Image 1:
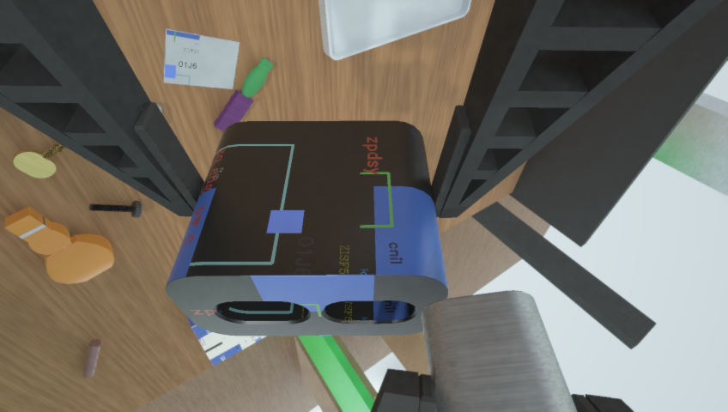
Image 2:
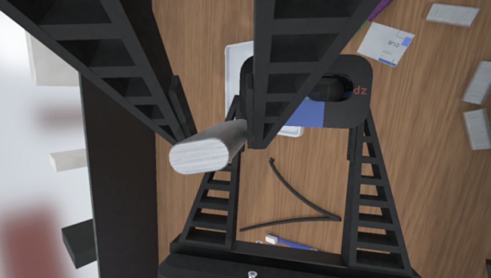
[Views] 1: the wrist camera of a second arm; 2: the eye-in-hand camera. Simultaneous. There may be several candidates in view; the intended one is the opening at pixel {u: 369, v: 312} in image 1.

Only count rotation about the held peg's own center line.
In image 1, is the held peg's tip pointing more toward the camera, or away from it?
away
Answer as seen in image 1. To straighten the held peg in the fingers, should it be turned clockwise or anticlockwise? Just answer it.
clockwise
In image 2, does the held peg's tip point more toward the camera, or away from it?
away
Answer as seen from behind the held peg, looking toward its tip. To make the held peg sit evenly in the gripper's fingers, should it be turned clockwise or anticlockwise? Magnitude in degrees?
10 deg clockwise
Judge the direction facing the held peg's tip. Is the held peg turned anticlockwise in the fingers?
no
